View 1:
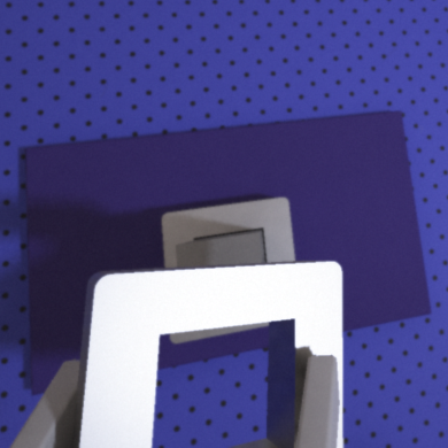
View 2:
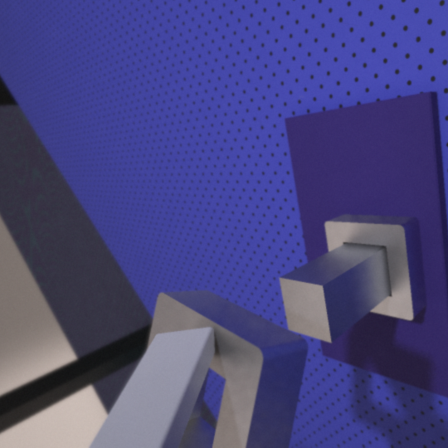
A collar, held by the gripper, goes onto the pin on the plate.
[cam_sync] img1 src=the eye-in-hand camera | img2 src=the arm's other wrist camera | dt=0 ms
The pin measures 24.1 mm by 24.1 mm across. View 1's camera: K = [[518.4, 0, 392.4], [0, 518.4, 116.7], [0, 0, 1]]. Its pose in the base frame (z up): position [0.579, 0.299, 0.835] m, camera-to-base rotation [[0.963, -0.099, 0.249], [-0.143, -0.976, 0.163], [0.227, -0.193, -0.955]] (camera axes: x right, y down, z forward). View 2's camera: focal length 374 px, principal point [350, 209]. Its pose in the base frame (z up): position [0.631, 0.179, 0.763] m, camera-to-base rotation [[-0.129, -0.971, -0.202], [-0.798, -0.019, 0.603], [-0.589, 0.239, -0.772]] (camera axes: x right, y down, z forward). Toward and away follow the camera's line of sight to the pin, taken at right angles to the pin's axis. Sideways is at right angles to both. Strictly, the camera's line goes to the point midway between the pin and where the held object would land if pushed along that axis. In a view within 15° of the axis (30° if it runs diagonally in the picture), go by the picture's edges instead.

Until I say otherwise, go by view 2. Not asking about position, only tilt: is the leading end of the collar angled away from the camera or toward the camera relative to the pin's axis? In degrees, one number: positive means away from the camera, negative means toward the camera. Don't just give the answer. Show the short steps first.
If it were straight, the collar would be seen about 66° from end-on
It's seen about 54° from end-on
Its rear end leans 66 - 54 = 12° toward the camera, so its leading end points away from the camera
Final answer: +12
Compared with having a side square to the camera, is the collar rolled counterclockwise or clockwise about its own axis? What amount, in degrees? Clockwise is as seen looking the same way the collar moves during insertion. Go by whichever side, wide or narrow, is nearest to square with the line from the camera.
clockwise, 35°
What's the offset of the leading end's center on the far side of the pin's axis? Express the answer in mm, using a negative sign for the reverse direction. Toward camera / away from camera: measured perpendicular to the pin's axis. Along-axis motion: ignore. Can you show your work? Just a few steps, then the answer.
Leading end at [234, 392], pin at [304, 309]
Gap along the axis ≈ 46.3 mm
Pushed straight on, it lands at [335, 317]
Its miss has a component of 21.6 px toward the camera
Scale that way ≈ 1.65 px/mm
Offset = 21.6 / 1.65 = 13.1 mm
Final answer: -13.1
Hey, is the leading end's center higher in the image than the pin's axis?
no
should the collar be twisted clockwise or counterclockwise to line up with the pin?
counterclockwise
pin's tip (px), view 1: [221, 279]
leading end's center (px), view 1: [207, 383]
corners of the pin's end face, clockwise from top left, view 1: [175, 245], [259, 232], [267, 313], [181, 329]
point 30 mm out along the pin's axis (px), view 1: [210, 292]
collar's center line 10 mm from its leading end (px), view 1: [221, 394]
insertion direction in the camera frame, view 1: [-0.23, 0.19, 0.95]
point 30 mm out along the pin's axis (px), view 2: [244, 348]
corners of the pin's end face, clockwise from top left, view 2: [279, 277], [322, 285], [331, 342], [288, 329]
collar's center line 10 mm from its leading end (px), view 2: [202, 403]
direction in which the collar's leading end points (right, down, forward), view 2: [0.58, 0.13, 0.80]
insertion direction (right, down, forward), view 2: [0.59, -0.24, 0.77]
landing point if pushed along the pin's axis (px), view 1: [225, 336]
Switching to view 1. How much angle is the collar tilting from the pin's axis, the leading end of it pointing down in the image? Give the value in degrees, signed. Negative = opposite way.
+2
